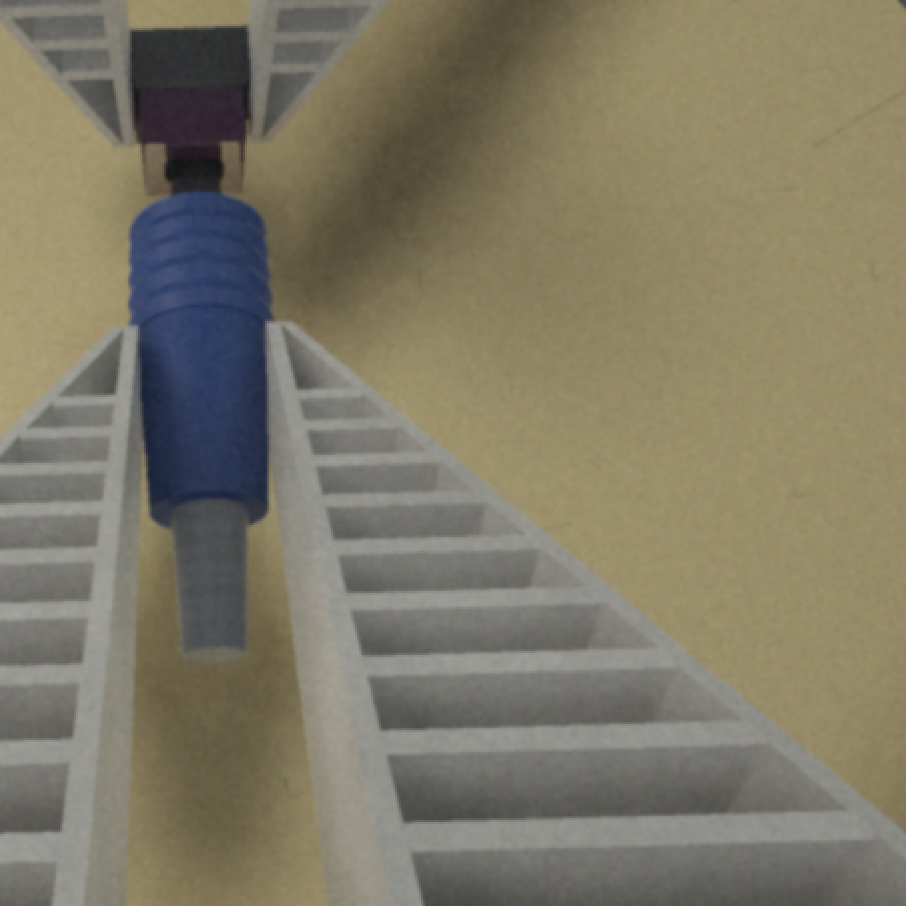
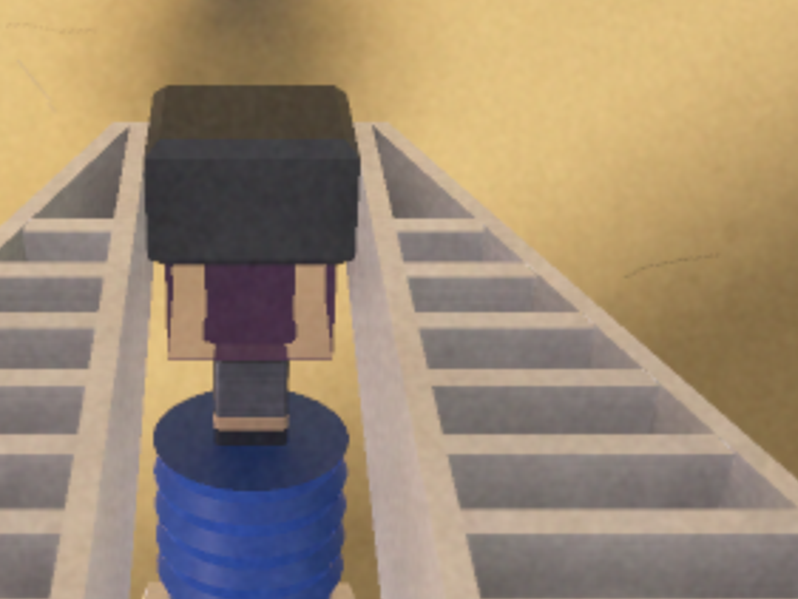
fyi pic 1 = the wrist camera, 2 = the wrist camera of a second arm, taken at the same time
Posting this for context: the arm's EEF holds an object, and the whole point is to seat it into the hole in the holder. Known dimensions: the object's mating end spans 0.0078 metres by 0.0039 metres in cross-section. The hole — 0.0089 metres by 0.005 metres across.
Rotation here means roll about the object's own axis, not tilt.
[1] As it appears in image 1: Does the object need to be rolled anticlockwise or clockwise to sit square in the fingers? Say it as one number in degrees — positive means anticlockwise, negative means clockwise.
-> 0

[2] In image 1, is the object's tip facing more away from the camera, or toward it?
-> away
